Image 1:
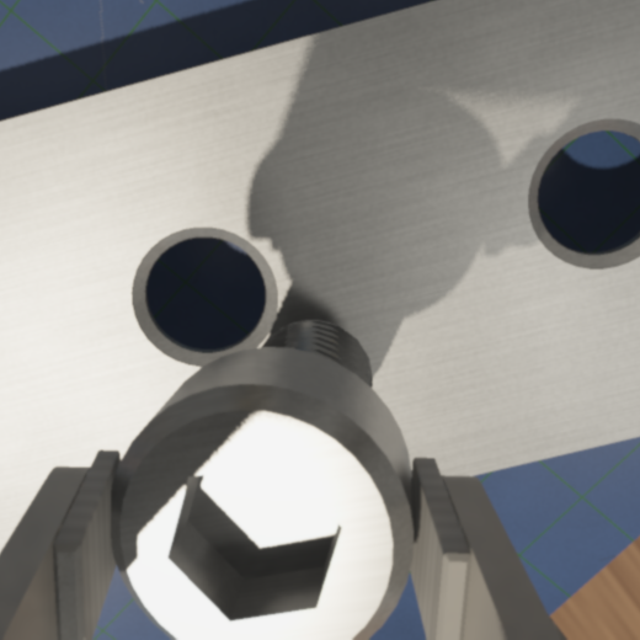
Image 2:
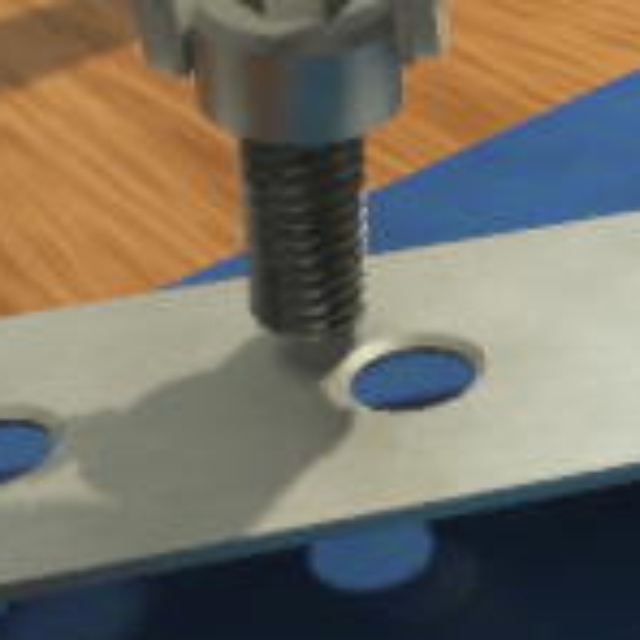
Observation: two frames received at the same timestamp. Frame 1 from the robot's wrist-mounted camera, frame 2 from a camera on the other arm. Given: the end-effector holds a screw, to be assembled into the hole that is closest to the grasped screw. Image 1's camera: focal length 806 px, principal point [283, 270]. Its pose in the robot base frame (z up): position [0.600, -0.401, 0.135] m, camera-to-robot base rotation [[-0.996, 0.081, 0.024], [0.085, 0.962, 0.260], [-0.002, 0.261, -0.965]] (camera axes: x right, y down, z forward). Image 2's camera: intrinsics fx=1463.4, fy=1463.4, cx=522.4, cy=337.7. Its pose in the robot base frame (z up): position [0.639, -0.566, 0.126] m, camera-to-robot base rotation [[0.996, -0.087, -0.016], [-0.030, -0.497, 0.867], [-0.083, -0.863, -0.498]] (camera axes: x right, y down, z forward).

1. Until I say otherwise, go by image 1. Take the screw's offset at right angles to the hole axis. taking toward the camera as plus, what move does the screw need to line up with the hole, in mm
+9.8 mm
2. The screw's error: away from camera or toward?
Away from the camera.
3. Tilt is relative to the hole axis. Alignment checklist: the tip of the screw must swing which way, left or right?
left
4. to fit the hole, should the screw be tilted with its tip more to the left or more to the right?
left
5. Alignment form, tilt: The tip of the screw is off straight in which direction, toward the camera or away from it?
The tip is off straight by 5° away from the camera.
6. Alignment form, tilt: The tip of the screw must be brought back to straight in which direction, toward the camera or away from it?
The tip must be brought back 5° toward the camera.
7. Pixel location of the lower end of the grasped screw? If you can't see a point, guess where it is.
[313, 376]
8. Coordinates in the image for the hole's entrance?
[204, 298]
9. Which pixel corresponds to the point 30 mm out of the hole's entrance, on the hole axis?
[183, 365]
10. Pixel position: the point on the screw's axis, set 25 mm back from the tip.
[293, 431]
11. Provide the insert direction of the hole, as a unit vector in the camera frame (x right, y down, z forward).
[0.00, -0.26, 0.97]
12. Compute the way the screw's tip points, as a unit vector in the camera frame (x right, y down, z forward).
[0.14, -0.17, 0.98]
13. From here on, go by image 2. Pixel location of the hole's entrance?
[411, 370]
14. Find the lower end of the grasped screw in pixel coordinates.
[308, 310]
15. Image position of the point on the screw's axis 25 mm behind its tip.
[303, 179]
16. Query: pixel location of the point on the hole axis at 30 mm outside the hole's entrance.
[387, 201]
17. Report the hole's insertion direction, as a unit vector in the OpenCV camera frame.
[0.08, 0.86, 0.50]
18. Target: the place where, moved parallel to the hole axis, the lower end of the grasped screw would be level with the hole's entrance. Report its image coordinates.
[313, 339]
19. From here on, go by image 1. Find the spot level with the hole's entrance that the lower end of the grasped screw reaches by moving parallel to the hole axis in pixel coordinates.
[312, 363]
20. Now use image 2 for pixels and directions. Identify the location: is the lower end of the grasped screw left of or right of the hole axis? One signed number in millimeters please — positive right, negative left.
-15.0
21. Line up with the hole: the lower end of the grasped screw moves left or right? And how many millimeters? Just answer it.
right, 15.0 mm
